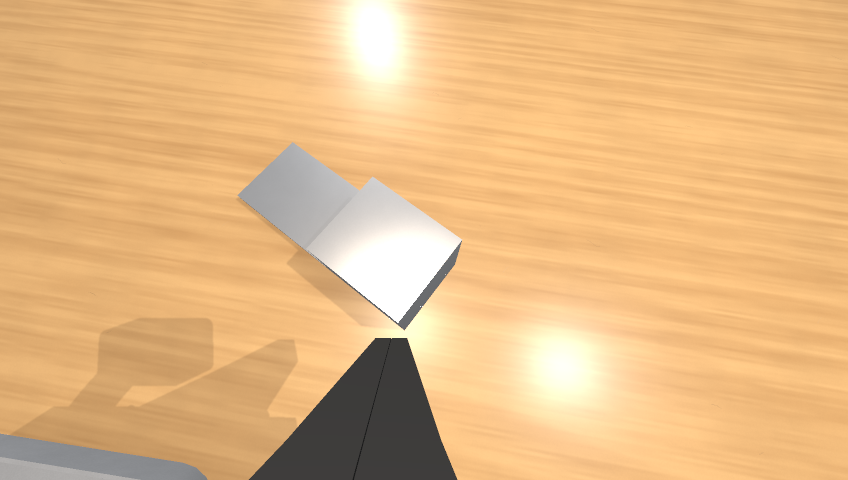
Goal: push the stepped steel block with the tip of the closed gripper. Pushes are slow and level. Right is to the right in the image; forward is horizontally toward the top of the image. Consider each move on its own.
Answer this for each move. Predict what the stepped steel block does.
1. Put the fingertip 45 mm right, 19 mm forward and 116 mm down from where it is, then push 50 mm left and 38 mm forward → It slides along with almost no turn.
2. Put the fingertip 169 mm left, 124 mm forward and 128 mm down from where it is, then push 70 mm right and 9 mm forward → It slides, and turns clockwise by about 10° (seen from above).
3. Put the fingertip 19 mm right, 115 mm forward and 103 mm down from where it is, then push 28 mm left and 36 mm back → It slides, and turns clockwise by about 20° (seen from above).
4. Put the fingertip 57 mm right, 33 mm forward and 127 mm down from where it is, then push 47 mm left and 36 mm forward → It slides, and turns counterclockwise by about 10° (seen from above).
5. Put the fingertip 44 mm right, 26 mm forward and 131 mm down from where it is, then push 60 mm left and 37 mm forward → It slides along with almost no turn.
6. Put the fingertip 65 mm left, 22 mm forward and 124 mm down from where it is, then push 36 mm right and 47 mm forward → It slides along with almost no turn.
